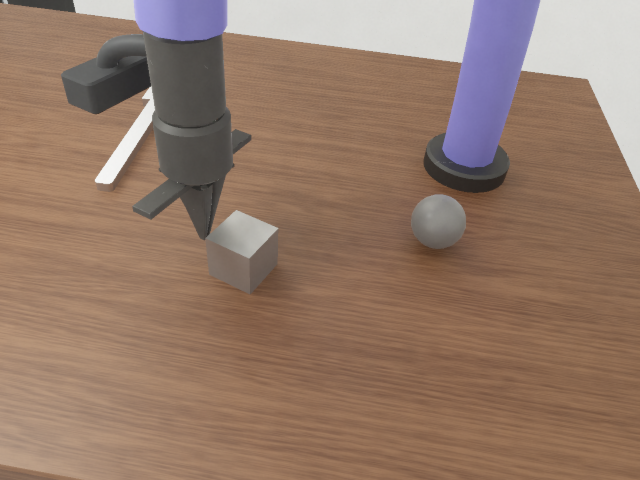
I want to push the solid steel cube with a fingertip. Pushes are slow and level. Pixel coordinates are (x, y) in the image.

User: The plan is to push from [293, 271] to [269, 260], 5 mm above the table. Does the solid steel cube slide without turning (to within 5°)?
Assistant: No.
